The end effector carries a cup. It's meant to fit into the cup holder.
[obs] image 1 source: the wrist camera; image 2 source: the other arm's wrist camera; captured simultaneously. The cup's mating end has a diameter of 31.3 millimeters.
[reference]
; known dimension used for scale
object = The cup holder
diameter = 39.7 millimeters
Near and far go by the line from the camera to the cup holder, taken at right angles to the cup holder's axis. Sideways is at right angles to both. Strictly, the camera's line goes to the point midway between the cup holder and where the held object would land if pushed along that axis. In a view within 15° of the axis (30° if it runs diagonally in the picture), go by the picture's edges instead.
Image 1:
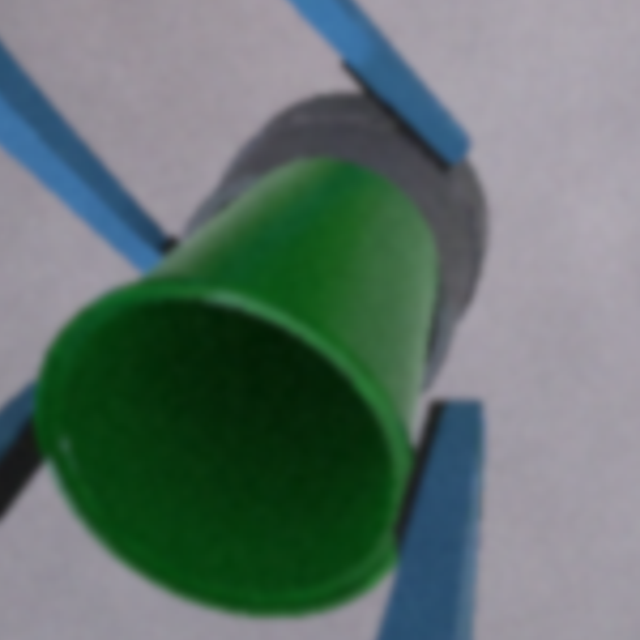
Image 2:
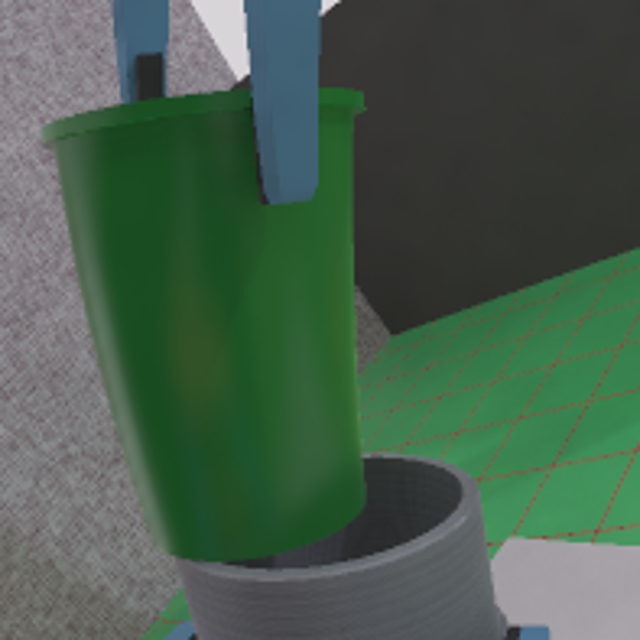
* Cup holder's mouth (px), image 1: (308, 307)
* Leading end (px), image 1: (333, 259)
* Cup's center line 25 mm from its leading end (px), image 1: (287, 340)
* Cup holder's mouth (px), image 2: (323, 505)
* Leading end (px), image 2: (257, 512)
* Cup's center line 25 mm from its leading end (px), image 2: (225, 333)
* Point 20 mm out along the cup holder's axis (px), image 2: (299, 364)
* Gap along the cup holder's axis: 0.2 mm
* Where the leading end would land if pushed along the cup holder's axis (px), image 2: (257, 513)
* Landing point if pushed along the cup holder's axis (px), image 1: (333, 258)
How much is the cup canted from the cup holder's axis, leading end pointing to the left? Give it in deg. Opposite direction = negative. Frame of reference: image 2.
0
